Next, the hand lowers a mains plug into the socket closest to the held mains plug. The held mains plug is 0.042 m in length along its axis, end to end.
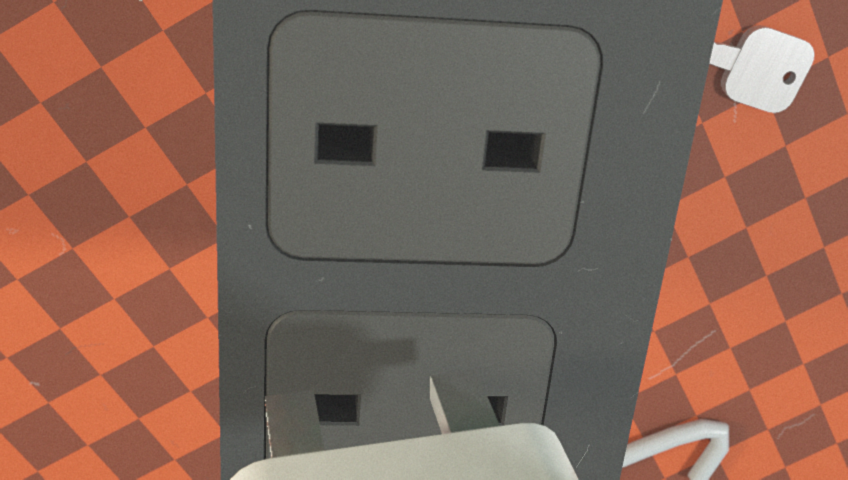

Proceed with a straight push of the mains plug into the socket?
Not yet. Swing the mains plug's back end 7 deg left and 5 deg closer to the camera, pivoting on its leading end. Turn it 4 deg clockwise, as seen from its back end. Shift the mains plug 0.47 cm right and 1.11 cm farther from the camera. Then guide it straight in.

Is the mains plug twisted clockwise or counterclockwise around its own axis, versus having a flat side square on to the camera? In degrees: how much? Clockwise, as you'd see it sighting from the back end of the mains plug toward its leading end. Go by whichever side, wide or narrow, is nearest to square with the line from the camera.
11 deg clockwise
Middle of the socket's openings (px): [407, 410]
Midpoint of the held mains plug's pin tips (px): [372, 391]
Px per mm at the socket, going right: 6.7
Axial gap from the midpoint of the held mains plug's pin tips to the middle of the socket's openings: 1.00 cm
